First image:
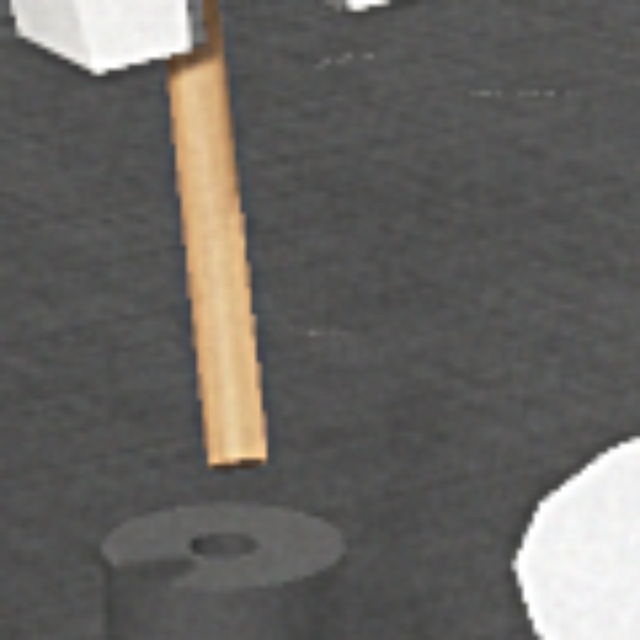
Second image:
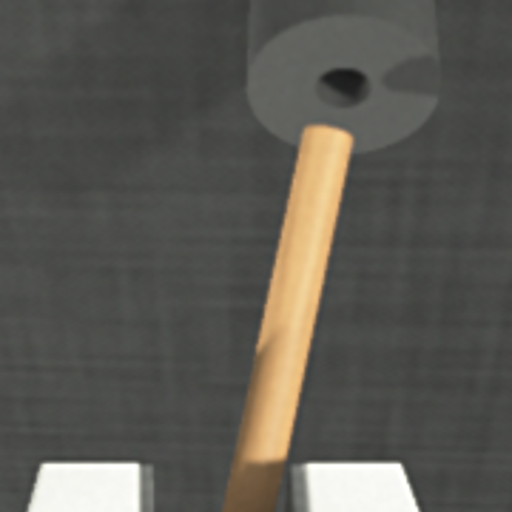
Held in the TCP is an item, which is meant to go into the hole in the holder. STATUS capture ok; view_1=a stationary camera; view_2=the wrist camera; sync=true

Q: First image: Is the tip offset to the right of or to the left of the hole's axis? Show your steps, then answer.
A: Tip at [238, 465], hole at [223, 545]
Gap along the axis ≈ 6.3 mm
Pushed straight in, it lands at [239, 541]
Its miss has a component of 15.9 px right
Scale that way ≈ 12.93 px/mm
Offset = 15.9 / 12.93 = 1.2 mm
Final answer: right

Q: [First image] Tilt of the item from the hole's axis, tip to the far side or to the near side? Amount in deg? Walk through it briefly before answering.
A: If it were straight, the item would be seen about 71° from end-on
It's seen about 100° from end-on
Its back end leans 100 - 71 = 29° to the far side, so its tip points to the near side
Final answer: near side, 29 degrees

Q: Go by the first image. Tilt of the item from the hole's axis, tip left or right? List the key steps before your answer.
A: Tip at [238, 465]
30 mm back along its center line: [198, 88]
If it were straight, that would be at [231, 86]
The difference has a component of 33.9 px left
At about 13.12 px/mm, that's 33.9 / 13.12 = 2.6 mm
Its back end leans asin(2.6 / 30) = 5° that way, so its tip points right
Final answer: right

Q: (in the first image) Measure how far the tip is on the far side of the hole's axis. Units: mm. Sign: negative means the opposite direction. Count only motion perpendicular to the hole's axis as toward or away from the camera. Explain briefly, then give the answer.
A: The first image: tip at [238, 465], hole at [223, 545]
The second image: tip at [328, 134], hole at [343, 88]
Let g be the gap along the axis, d the offset away from the first image's camera, and s the offset to the right in the first image
s ≈ 1.2 mm
In the first image it looks 6.2 mm out along the axis: 0.94 g + 0.35 d = 6.2
In the second image it looks -1.5 mm across the axis (right is positive): -0.58 d - 0.81 s = -1.5
Solving: g = 6.3 mm, d = 0.9 mm
Final answer: 0.9
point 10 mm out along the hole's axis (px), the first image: [221, 423]
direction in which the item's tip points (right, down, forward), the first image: [0.09, 0.98, -0.15]
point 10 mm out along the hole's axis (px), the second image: [344, 163]
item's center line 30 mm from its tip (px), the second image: [262, 446]
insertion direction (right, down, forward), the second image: [0.07, -0.75, 0.66]
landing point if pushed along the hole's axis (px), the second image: [327, 88]
